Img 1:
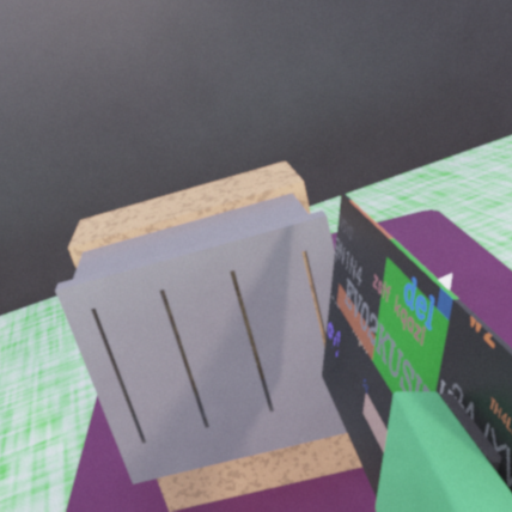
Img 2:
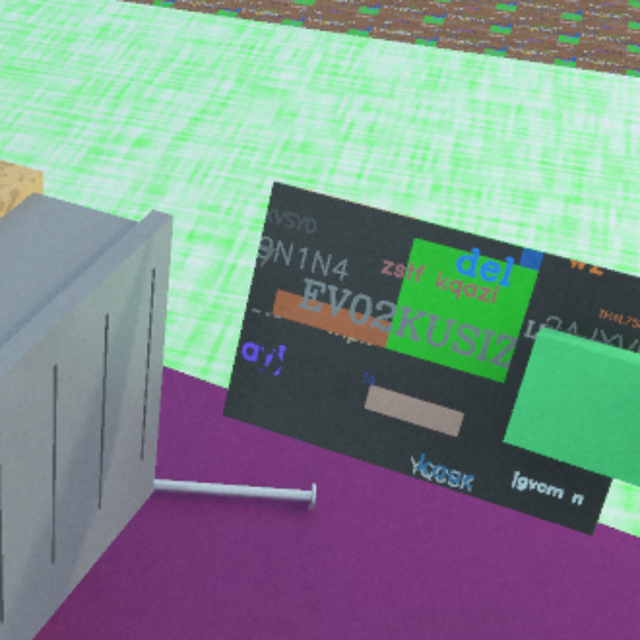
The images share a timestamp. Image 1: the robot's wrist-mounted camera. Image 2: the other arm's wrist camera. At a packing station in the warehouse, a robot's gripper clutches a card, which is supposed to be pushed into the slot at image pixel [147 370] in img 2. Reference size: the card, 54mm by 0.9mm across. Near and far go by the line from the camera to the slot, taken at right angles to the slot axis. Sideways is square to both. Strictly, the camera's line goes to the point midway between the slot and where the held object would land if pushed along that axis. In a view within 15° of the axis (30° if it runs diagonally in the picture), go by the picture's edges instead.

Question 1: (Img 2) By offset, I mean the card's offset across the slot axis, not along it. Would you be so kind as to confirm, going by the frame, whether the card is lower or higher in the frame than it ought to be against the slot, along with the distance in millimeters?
Higher, 21.4 mm

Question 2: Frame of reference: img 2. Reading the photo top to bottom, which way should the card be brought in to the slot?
Toward the bottom

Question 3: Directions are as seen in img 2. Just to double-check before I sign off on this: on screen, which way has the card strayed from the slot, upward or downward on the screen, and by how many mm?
Upward, 21.4 mm

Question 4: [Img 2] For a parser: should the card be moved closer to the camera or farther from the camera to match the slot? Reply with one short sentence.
It should be moved farther from the camera.

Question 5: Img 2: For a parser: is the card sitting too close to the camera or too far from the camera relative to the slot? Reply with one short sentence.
It is too close to the camera.

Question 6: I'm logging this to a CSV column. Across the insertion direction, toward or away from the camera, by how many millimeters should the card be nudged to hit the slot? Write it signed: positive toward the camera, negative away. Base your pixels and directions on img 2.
-12.3
